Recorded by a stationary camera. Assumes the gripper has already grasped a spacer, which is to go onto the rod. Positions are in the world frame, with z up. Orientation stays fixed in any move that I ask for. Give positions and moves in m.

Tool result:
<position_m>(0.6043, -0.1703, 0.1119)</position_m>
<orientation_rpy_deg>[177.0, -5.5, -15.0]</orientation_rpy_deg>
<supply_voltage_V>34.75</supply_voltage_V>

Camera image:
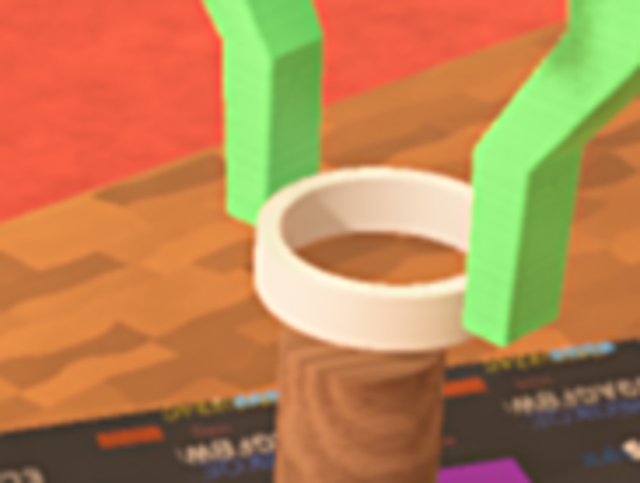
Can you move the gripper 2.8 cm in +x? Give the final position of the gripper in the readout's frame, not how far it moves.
(0.6323, -0.1703, 0.1119)
